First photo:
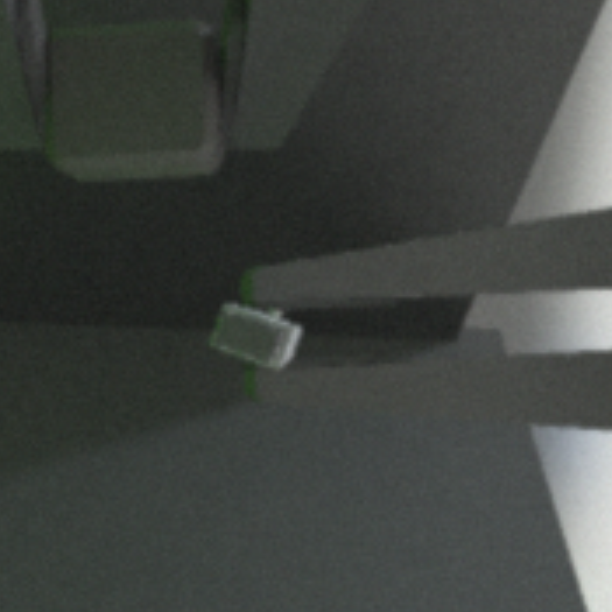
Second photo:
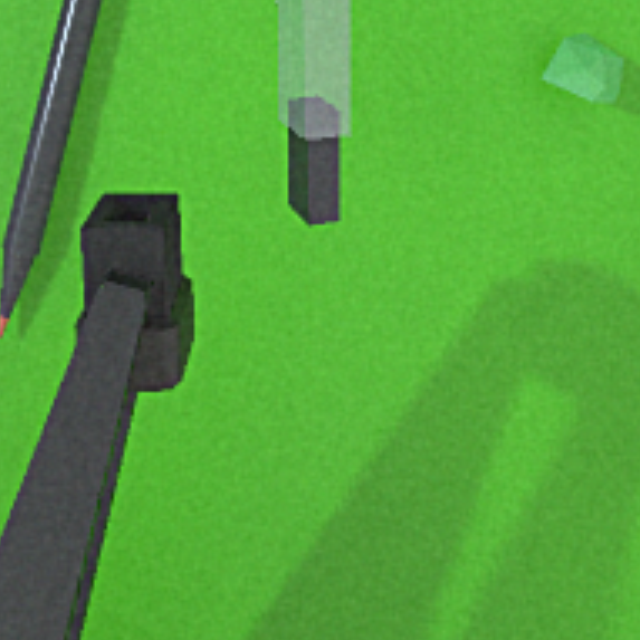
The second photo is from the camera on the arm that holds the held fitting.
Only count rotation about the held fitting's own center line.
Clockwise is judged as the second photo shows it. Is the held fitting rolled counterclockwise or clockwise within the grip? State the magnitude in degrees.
Counterclockwise, 22 deg
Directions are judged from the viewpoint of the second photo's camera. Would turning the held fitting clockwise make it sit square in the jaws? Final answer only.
Yes
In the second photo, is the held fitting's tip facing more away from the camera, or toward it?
Away
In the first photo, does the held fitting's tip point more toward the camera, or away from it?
Toward
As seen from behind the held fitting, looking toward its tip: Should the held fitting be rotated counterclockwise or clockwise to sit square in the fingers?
Clockwise
